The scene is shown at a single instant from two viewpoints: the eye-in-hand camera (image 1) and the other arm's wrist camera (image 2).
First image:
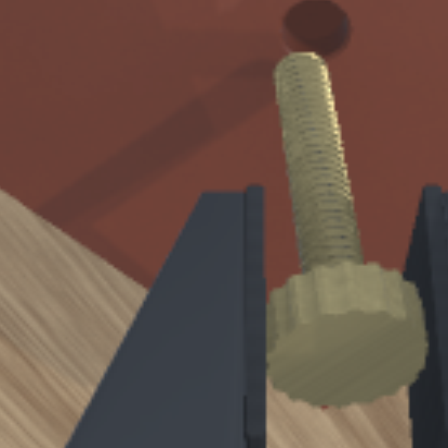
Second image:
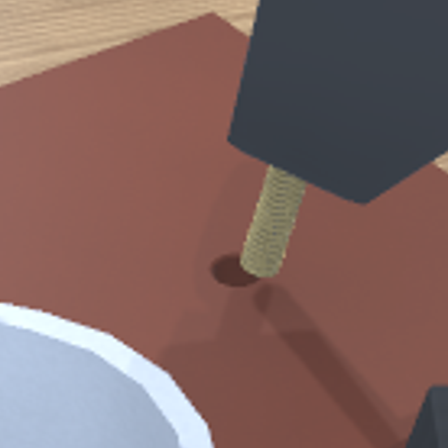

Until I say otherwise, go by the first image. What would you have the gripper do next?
Tilt the gripped screw's tail end 3.6 degrees left and 11.0 degrees towards the camera, pivoting on its tip. Move the gripped screw 0.0015 m right and 0.0028 m towards the camera. Then push it straight in.
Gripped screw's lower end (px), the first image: (300, 71)
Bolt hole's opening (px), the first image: (314, 31)
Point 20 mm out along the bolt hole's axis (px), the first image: (325, 156)
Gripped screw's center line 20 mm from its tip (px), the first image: (328, 239)
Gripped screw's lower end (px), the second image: (259, 266)
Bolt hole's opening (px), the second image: (236, 269)
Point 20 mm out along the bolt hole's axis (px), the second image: (244, 135)
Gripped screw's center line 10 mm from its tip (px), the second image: (280, 199)
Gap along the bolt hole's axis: 0.0021 m
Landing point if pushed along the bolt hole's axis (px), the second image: (258, 279)
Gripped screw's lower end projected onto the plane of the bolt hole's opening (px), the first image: (299, 59)
